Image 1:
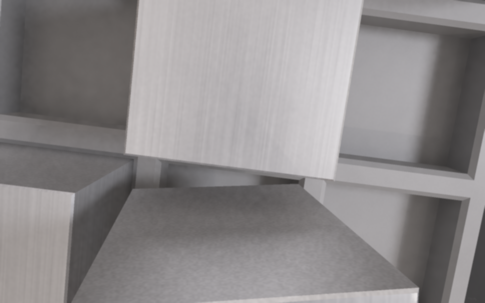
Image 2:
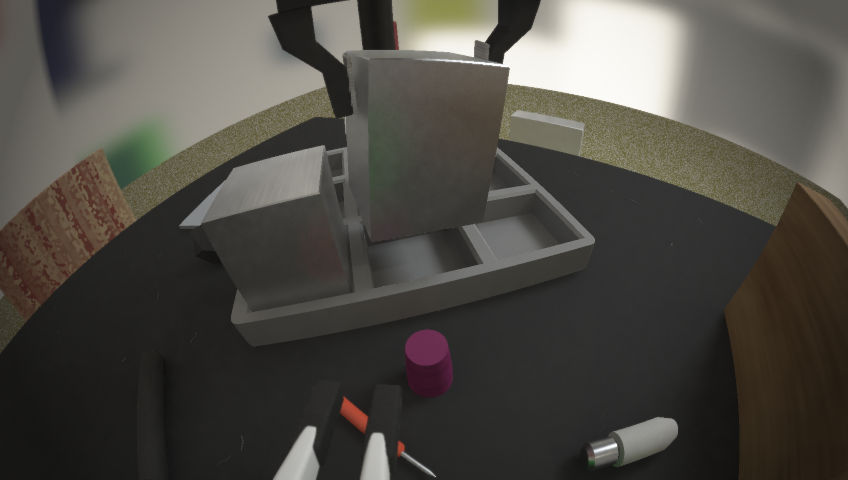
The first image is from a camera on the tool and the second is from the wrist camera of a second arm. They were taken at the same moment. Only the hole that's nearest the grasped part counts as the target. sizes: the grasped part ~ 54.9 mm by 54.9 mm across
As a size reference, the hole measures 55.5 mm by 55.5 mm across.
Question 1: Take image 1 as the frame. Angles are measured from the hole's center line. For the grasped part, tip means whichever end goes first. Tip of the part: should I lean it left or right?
Right.

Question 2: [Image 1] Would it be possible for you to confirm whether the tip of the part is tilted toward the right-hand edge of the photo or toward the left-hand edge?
It is tilted toward the left-hand edge.

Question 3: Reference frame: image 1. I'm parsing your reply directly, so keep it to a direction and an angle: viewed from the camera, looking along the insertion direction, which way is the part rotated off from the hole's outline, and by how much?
counterclockwise 7.3°

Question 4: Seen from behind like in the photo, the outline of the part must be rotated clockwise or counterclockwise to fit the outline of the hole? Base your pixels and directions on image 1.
clockwise

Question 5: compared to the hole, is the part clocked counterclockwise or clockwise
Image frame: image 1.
counterclockwise
